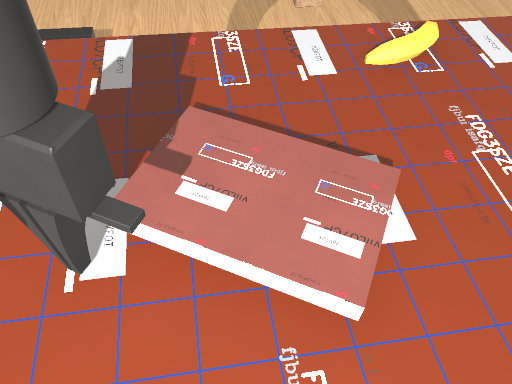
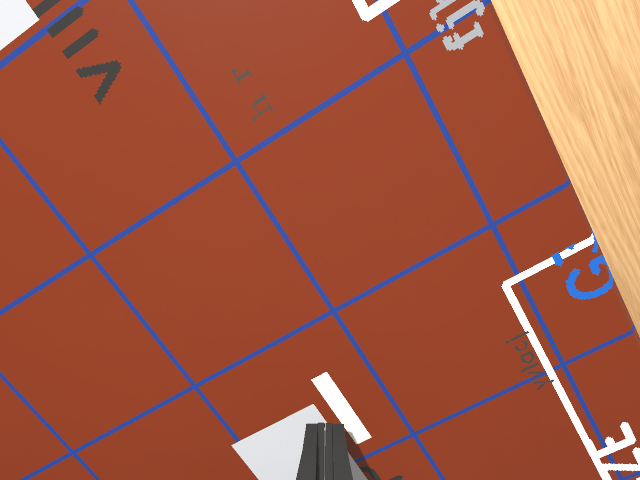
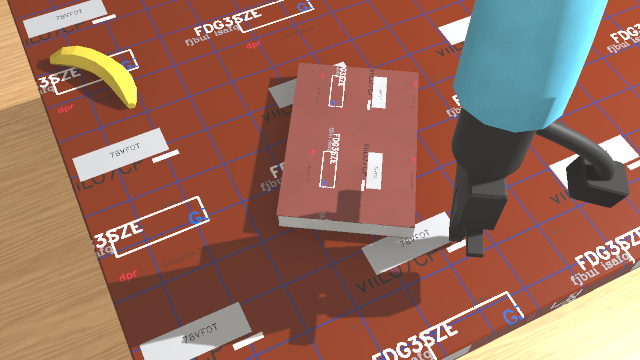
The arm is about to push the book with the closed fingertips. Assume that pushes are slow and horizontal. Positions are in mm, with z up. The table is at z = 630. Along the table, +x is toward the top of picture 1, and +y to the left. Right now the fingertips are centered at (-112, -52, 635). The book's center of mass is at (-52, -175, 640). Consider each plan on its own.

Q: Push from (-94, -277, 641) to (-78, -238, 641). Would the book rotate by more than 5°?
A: No.

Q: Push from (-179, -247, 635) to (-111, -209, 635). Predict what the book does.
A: It slides, and turns counterclockwise by about 10° (seen from above).

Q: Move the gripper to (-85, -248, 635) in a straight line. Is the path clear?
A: No.

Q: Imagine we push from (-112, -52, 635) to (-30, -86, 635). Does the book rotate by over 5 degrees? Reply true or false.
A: true

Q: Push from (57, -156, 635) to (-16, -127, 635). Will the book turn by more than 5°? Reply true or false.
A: true

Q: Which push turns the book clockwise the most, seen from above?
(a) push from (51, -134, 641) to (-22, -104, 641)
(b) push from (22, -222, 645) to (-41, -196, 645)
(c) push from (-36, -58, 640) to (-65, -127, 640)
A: (b)
